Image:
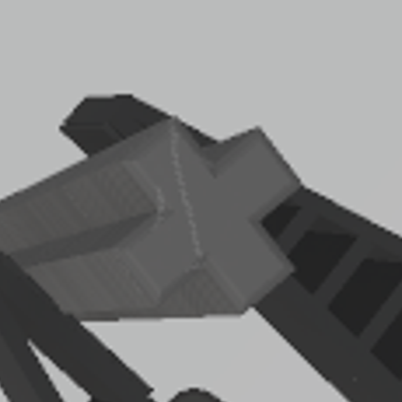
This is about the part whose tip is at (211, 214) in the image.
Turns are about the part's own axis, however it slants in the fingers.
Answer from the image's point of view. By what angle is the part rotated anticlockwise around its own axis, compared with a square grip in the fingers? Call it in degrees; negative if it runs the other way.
-10.5
